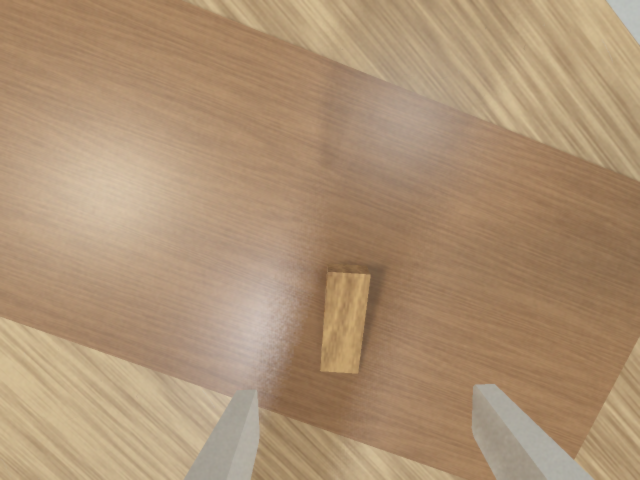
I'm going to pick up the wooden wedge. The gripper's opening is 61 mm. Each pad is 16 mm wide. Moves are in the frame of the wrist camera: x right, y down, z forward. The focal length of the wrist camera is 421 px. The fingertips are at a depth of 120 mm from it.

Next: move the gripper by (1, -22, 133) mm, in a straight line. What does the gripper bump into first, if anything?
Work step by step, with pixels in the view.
Path of the gripper's tip: (365, 409) to (343, 284)
Height above the table: 162 mm to 27 mm
Nothing is in the way.
Answer: Nothing
